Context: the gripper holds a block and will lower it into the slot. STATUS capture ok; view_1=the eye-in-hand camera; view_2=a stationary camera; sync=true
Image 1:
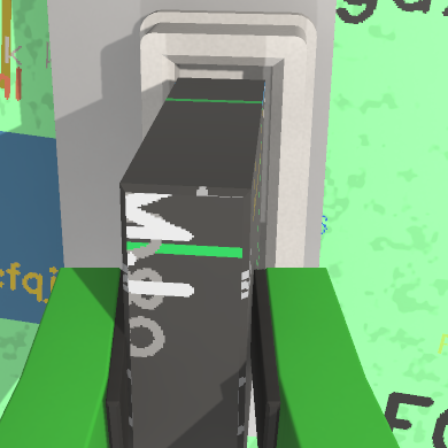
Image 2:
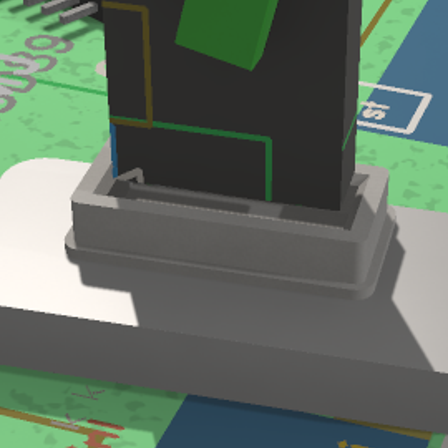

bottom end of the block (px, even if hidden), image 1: (219, 202)
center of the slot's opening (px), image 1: (220, 198)
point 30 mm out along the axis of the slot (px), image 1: (204, 271)
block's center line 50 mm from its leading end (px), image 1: (187, 350)
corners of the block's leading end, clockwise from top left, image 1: (183, 80), (260, 83), (253, 312), (183, 308)
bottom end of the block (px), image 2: (235, 178)
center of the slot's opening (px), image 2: (233, 184)
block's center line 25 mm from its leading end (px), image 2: (234, 74)
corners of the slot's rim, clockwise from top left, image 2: (130, 147), (359, 178), (342, 223), (104, 190)
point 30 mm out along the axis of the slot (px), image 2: (232, 58)
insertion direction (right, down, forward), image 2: [-0.05, 0.82, 0.56]
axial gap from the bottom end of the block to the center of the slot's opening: 1.5 mm
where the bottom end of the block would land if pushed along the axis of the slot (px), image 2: (235, 184)
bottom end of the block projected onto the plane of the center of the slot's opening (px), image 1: (220, 199)
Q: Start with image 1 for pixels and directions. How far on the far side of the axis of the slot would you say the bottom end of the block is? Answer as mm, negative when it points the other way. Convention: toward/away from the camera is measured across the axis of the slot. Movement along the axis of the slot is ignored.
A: 0.3
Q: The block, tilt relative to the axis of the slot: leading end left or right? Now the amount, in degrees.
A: 0 degrees
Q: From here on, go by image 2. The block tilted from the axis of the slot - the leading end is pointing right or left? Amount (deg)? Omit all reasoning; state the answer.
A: 0 degrees
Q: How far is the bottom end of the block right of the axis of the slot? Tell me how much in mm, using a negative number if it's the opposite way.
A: 0.3
